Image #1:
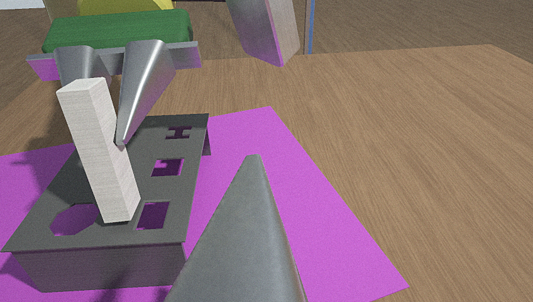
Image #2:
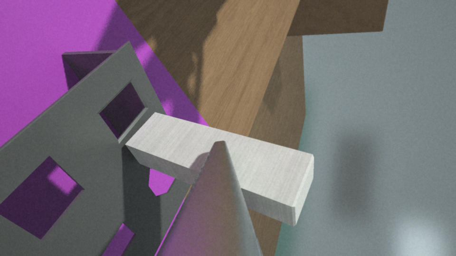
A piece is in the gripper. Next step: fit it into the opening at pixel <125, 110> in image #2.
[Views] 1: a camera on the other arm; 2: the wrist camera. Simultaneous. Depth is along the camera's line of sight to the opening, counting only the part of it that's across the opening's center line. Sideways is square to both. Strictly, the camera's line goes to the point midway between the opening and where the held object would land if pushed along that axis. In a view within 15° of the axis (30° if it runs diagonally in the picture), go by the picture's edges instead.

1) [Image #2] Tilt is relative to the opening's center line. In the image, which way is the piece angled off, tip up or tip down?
Tip up
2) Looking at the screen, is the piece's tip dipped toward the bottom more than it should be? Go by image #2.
No
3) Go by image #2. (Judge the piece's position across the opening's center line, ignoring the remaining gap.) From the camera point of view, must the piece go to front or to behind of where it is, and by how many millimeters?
To front, 13.5 mm
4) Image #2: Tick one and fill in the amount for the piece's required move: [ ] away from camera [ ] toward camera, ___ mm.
Toward camera, 13.5 mm
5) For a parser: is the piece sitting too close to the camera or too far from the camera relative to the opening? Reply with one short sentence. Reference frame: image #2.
It is too far from the camera.
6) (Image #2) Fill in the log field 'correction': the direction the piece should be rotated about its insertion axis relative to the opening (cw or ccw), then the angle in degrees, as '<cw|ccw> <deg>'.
cw 2.3
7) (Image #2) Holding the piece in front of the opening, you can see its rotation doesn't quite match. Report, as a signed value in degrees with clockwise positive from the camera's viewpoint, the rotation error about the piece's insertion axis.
-2.3 degrees
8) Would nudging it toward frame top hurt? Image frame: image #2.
No
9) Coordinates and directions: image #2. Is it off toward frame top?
No
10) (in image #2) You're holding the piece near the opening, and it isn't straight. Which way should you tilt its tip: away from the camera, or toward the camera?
toward
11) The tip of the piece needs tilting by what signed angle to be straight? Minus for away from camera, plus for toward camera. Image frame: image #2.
+4.3°
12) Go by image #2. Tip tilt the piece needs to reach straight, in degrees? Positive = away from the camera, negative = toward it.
-4.3°
